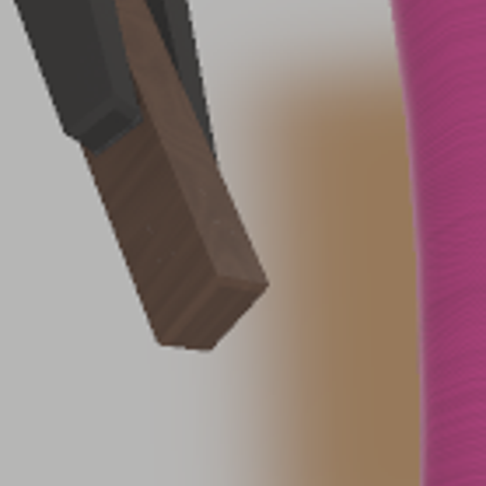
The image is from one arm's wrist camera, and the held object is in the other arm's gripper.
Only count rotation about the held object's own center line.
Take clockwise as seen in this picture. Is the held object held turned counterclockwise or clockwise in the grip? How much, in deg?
16 degrees counterclockwise
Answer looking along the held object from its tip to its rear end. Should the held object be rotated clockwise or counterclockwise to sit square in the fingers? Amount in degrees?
16 degrees clockwise
